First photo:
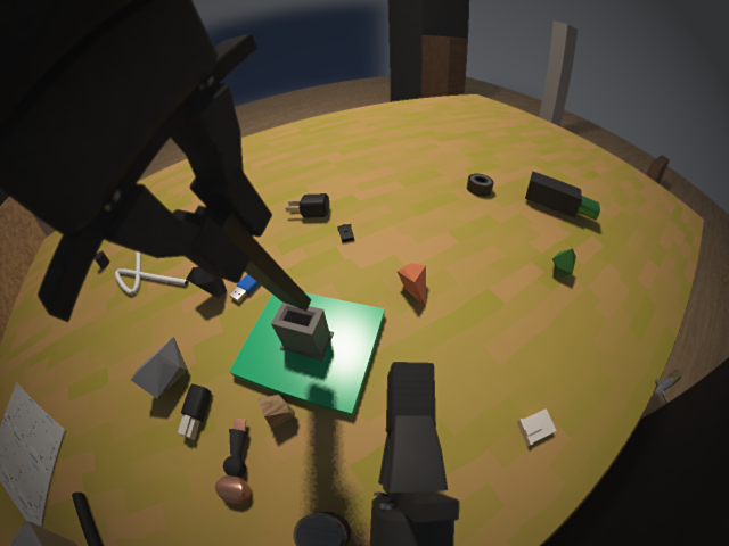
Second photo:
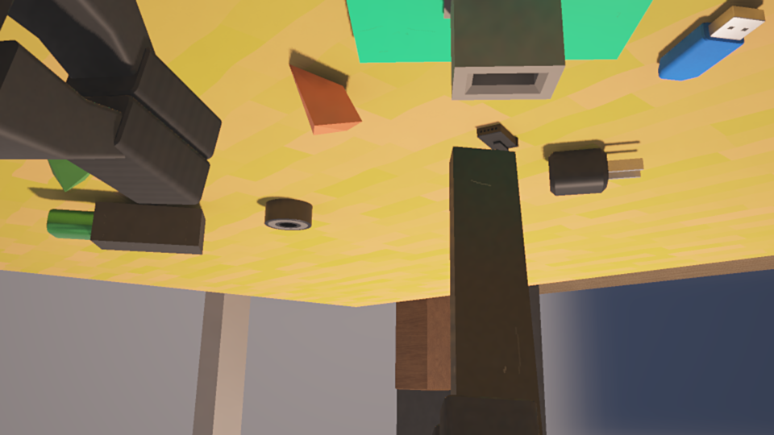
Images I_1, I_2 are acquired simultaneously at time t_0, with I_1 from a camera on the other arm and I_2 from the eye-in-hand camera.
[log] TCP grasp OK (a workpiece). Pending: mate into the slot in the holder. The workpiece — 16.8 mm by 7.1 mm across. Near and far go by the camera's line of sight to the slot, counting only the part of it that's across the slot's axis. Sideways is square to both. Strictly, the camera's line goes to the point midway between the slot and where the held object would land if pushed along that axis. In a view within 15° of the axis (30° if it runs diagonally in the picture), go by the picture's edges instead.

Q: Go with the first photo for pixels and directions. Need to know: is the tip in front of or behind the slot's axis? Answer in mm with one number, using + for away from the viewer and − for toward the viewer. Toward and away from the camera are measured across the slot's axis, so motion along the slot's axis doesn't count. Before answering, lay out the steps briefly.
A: The first photo: tip at (296, 300), slot at (297, 316)
The second photo: tip at (481, 156), slot at (505, 84)
Let g be the gap along the axis, d the offset away from the first photo's camera, and s the offset to the right in the first photo
s ≈ 3.2 mm
In the first photo it looks 8.2 mm out along the axis: 0.62 g + 0.79 d - 0.01 s = 8.2
In the second photo it looks 18.6 mm out along the axis: 0.89 g + 0.39 d + 0.25 s = 18.6
Solving: g = 23.5 mm, d = -8.0 mm
=> -8.0
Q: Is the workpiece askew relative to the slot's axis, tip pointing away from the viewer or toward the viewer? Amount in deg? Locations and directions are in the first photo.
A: 17 degrees away
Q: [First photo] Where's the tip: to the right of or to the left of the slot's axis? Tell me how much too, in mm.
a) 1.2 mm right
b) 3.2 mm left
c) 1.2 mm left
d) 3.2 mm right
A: d
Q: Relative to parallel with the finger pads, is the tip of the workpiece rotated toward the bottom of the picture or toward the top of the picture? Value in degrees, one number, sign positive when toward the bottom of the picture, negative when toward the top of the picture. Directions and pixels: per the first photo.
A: 0
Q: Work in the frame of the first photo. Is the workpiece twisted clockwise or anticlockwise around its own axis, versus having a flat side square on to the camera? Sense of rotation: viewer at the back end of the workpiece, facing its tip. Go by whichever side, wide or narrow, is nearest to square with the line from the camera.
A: Anticlockwise
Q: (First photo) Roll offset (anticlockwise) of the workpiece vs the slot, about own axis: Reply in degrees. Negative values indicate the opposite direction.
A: -6
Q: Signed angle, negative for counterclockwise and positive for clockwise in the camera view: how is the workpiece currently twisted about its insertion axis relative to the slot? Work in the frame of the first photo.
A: 6°
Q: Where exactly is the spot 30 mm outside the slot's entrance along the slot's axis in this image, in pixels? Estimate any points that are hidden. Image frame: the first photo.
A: (285, 285)
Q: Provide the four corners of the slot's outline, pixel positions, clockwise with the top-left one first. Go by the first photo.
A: (287, 308), (312, 314), (307, 325), (281, 318)
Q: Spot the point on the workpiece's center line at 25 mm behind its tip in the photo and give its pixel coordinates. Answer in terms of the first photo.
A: (279, 285)
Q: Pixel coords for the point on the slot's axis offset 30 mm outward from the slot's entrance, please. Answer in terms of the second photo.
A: (509, 183)
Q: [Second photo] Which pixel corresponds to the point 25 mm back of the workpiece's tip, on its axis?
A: (485, 232)
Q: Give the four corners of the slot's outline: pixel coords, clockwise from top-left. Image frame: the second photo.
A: (474, 77), (540, 76), (534, 90), (471, 91)
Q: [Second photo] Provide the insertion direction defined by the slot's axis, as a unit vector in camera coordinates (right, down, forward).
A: [0.01, -0.97, 0.25]
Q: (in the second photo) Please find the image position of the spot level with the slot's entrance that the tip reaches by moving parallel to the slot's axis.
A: (479, 77)
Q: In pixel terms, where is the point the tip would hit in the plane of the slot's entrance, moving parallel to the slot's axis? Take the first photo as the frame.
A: (305, 324)
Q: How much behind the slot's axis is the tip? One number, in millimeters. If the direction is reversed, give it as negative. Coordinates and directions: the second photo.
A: -4.8
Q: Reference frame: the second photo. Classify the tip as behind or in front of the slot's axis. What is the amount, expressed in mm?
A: 4.8 mm in front
